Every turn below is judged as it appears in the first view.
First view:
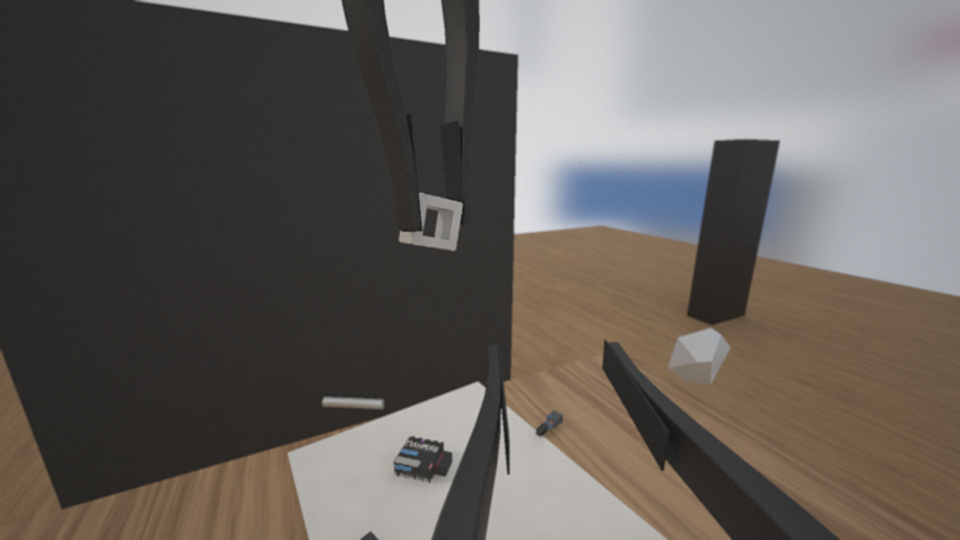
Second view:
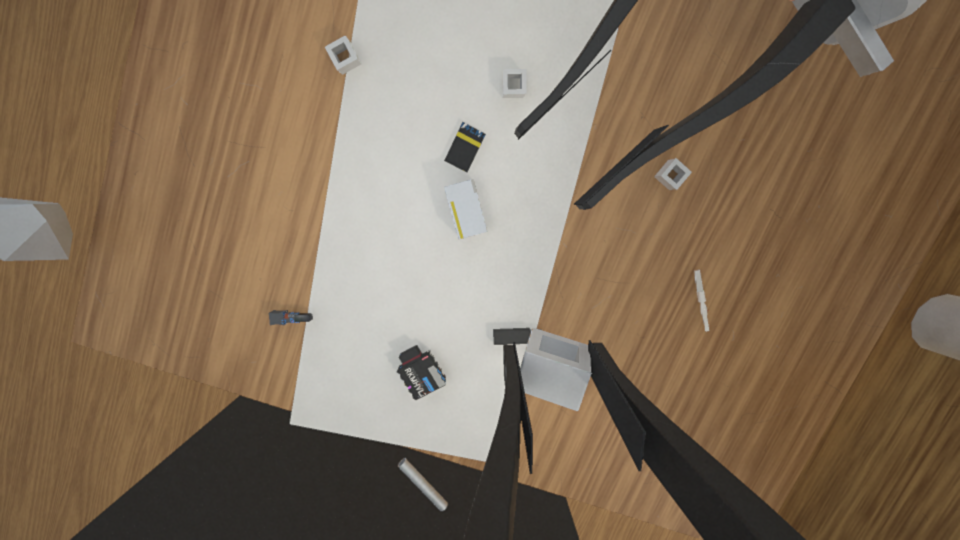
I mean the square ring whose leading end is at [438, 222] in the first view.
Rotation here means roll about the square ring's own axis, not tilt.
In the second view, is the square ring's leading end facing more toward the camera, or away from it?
Toward
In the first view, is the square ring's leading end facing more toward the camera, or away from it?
Toward
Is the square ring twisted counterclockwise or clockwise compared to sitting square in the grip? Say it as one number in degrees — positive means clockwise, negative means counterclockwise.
15
